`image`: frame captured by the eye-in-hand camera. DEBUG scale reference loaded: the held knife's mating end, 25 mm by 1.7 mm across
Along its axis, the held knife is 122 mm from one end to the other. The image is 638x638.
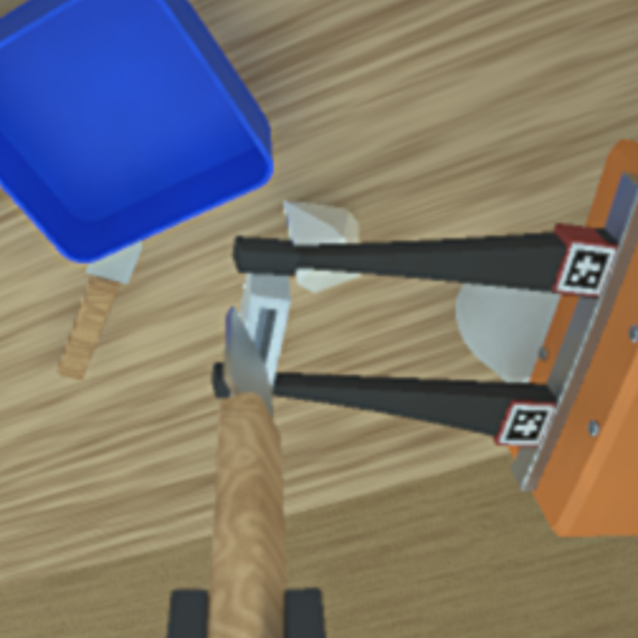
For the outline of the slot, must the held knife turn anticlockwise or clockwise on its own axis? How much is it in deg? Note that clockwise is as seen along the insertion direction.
clockwise, 33.4 degrees
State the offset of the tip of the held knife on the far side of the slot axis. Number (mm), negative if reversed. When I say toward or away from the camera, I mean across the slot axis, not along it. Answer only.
-5.2
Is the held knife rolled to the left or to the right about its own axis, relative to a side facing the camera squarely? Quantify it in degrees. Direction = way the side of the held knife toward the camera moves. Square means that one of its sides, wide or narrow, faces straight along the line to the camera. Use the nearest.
left, 23.2 degrees
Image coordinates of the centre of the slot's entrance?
(259, 354)
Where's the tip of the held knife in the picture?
(249, 337)
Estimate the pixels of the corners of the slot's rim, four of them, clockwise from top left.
(260, 307), (277, 309), (258, 398), (242, 396)
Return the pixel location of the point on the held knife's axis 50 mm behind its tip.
(250, 460)
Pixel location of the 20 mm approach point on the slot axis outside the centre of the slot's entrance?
(260, 399)
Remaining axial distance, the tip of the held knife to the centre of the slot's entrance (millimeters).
0.2 mm
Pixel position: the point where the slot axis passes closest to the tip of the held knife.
(259, 354)
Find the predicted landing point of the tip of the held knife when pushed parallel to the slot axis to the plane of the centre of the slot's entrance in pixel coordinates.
(249, 337)
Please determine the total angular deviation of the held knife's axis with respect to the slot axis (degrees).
0.7 degrees
